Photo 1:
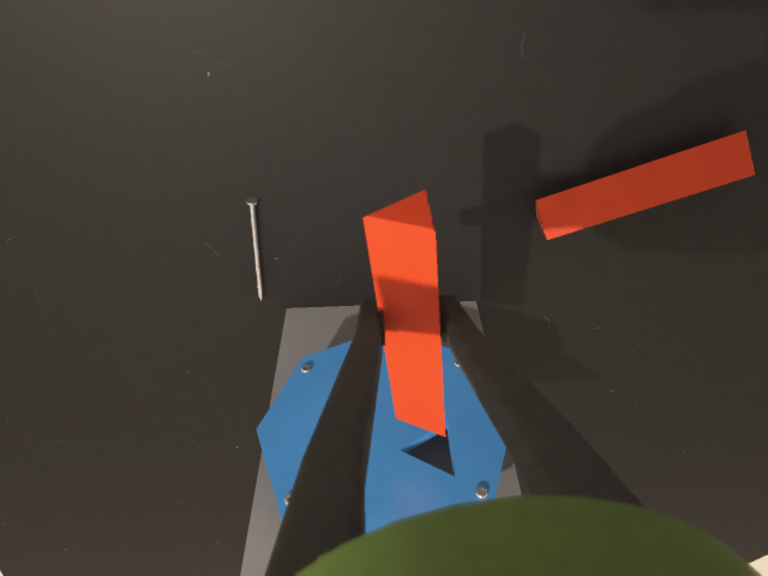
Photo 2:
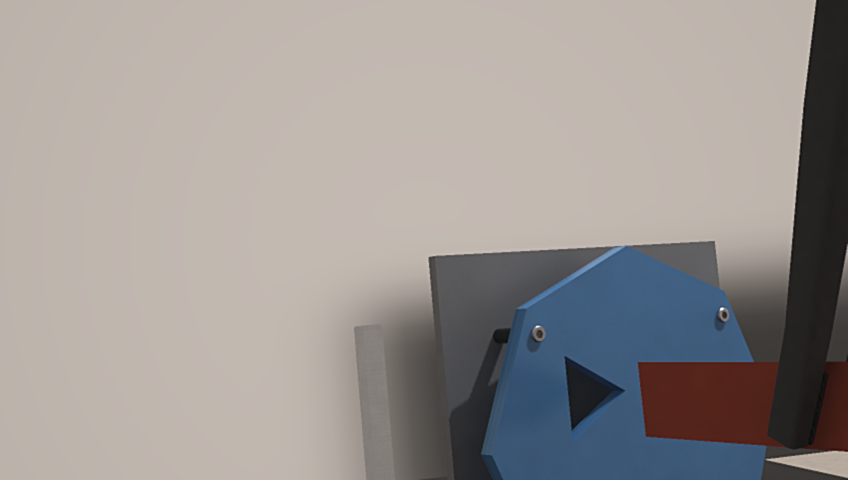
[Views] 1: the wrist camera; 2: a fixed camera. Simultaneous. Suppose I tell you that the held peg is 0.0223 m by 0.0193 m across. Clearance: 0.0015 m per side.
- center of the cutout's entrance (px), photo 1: [433, 448]
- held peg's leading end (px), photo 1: [426, 415]
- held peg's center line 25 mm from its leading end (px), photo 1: [423, 378]
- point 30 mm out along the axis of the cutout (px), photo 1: [436, 411]
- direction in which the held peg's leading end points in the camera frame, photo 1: [0.11, 0.74, 0.66]
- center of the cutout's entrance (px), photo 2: [588, 396]
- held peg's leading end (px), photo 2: [655, 396]
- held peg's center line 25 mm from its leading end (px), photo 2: [721, 398]
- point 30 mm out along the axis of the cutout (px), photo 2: [652, 397]
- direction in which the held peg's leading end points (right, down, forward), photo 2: [-0.57, 0.09, 0.81]
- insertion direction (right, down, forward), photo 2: [-0.51, 0.11, 0.86]
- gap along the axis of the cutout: 26.8 mm
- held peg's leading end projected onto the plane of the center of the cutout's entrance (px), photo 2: [598, 394]
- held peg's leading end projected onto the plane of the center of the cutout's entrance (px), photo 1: [424, 448]

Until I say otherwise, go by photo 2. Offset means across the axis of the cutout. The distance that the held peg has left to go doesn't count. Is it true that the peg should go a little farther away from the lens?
No

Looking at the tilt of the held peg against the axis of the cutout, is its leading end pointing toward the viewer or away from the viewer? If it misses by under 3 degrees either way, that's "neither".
toward

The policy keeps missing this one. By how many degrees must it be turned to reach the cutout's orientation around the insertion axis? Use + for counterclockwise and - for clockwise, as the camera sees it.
-2°
